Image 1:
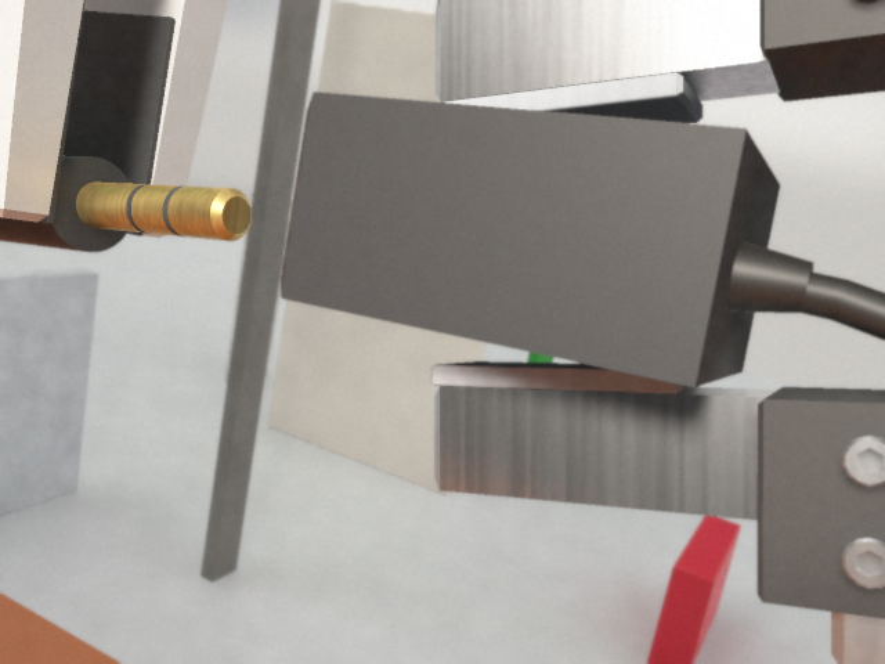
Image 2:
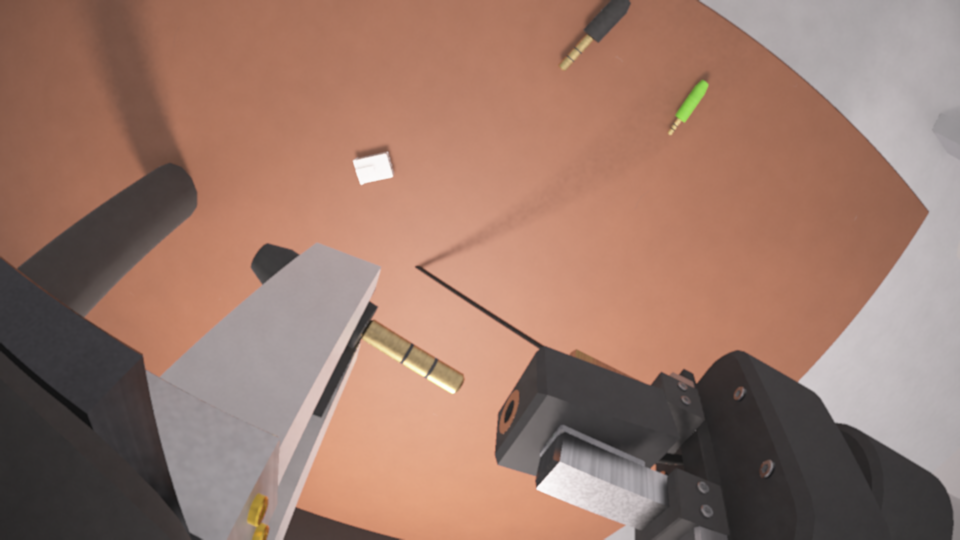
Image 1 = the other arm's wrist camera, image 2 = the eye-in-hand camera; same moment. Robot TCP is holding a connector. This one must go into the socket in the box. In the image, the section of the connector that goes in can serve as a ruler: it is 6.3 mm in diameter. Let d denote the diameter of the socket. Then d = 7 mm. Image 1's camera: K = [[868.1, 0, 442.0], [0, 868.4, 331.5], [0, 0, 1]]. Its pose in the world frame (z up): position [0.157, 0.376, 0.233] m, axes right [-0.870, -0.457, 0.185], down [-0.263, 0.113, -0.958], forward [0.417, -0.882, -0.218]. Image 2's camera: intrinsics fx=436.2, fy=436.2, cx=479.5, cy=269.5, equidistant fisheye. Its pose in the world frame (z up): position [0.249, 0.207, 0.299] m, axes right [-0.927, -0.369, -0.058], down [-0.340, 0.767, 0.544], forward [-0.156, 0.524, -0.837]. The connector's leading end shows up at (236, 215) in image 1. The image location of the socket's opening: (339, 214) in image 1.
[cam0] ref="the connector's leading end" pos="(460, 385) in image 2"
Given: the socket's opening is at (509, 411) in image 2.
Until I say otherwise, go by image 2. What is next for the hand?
Swing the connector's rear end 10° down in the image and 4° away from the camera, pivoting on its tip. Move the connector 2.2 mm down in the image and 0.7 mm toward the camera. Then slide it straight in.
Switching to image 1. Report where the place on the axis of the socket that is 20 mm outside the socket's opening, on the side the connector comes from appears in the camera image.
(201, 192)
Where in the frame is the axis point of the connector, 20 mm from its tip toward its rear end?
(136, 208)
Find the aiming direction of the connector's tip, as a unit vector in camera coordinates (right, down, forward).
[0.80, 0.13, -0.58]
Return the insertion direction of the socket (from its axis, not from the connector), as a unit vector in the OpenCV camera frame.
[0.88, 0.19, -0.43]
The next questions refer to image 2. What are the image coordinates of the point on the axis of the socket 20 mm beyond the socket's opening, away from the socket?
(441, 387)
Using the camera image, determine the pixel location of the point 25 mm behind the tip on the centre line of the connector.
(381, 337)
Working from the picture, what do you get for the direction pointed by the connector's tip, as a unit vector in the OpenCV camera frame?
[0.84, 0.54, 0.11]
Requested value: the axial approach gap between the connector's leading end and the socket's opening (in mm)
15.2
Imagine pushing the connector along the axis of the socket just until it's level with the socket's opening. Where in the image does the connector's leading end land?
(511, 403)
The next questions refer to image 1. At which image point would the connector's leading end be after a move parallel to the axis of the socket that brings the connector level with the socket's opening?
(343, 233)
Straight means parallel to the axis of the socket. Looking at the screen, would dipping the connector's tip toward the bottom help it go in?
Yes
